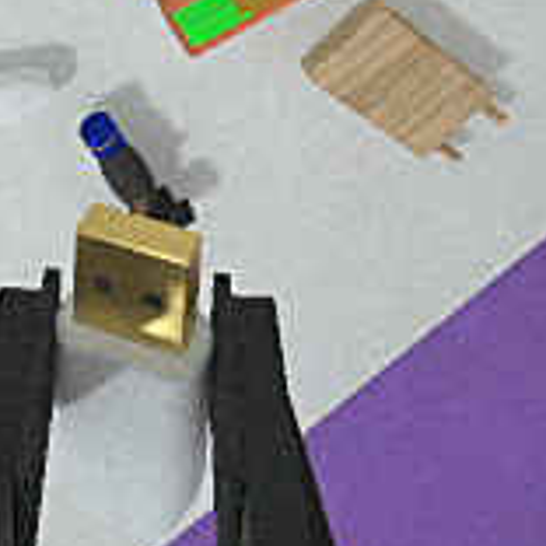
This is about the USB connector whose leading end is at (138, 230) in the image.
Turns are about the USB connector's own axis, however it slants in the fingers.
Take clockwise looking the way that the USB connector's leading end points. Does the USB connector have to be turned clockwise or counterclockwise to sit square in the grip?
Clockwise
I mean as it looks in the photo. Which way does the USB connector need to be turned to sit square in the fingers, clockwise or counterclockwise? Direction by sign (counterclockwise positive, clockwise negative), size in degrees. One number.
+20
